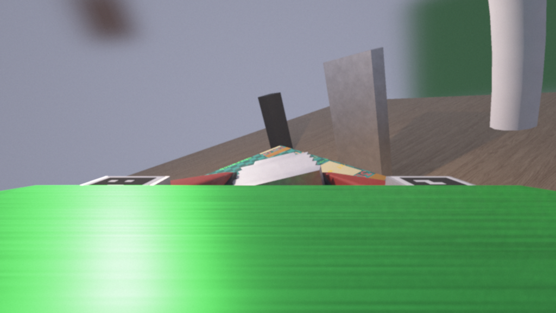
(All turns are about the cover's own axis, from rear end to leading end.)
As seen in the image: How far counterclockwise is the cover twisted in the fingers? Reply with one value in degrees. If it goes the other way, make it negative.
+13.5
